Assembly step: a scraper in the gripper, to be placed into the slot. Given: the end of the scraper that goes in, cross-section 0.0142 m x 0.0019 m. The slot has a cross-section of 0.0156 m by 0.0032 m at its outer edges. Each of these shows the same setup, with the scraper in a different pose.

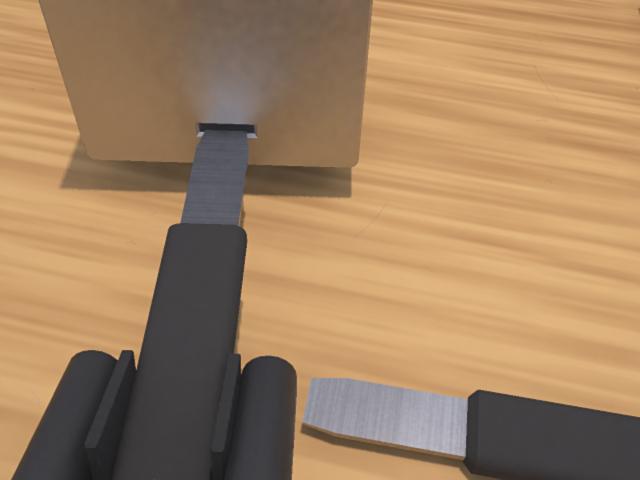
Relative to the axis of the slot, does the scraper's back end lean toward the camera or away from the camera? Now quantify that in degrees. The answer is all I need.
0°
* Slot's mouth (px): (226, 130)
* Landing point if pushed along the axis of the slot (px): (226, 130)

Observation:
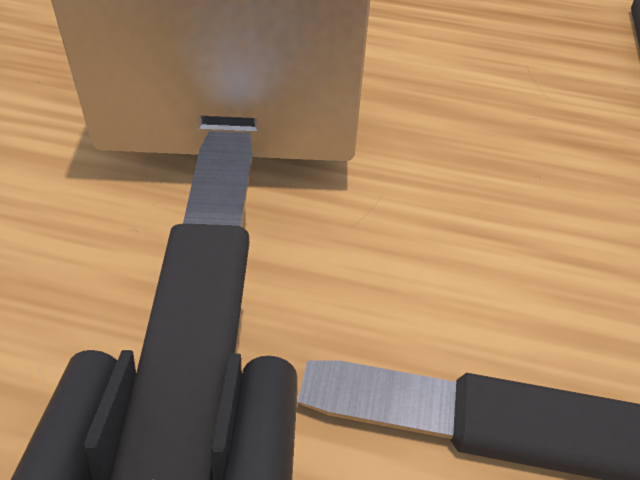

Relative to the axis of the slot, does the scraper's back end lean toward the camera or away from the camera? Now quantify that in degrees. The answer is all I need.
0°
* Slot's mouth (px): (227, 123)
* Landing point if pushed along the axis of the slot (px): (232, 115)

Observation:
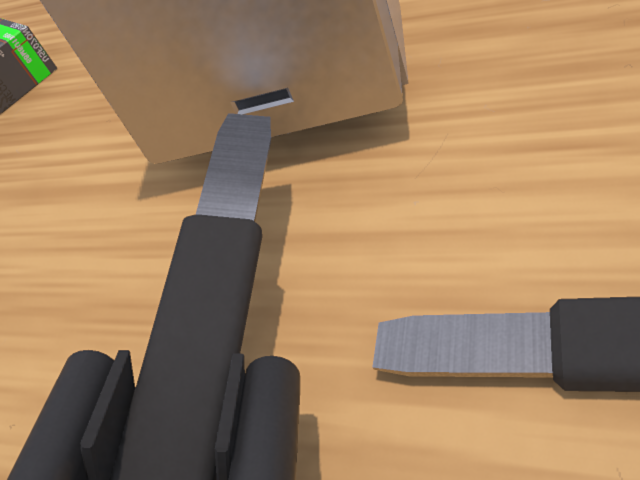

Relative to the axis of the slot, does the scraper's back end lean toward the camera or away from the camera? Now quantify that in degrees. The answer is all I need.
Away, 6°
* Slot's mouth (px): (261, 101)
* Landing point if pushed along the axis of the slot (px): (251, 99)

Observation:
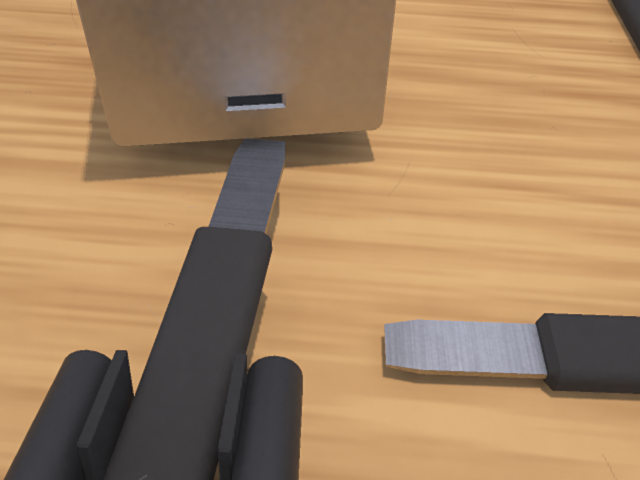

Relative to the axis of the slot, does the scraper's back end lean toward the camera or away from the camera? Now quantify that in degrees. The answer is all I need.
Toward, 1°
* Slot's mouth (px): (255, 102)
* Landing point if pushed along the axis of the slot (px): (262, 120)

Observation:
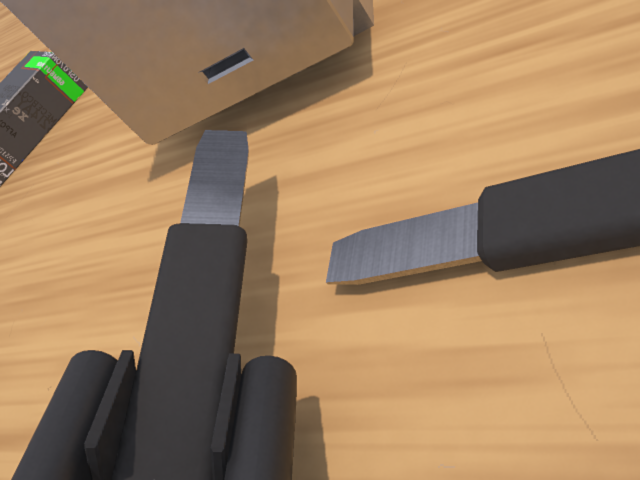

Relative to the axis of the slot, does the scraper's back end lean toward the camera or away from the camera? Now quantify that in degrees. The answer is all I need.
0°
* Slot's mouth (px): (225, 66)
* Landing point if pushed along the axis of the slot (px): (235, 77)

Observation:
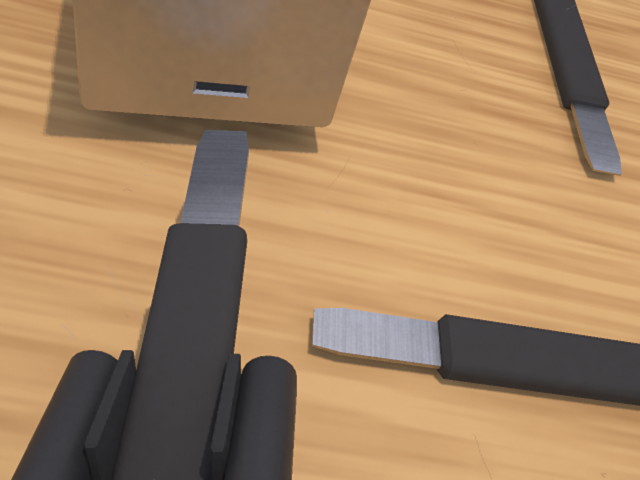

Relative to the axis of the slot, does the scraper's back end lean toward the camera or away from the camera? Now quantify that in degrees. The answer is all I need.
Toward, 5°
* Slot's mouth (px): (221, 89)
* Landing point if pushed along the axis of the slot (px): (222, 73)

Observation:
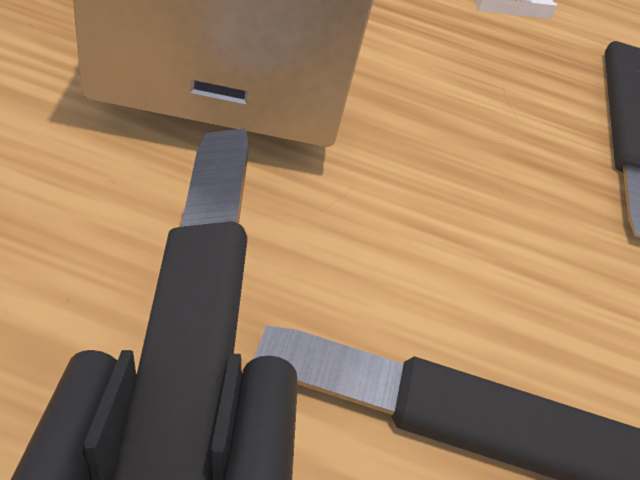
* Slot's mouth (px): (219, 91)
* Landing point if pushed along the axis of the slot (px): (237, 91)

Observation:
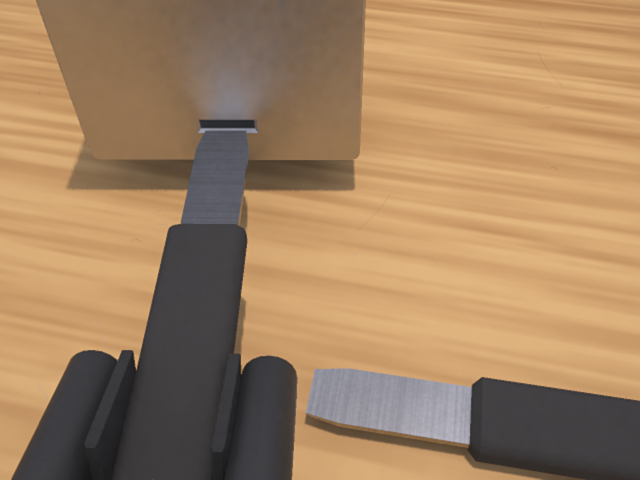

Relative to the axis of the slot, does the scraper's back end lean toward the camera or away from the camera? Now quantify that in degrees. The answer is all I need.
0°
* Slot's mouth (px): (226, 126)
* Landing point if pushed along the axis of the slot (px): (227, 126)
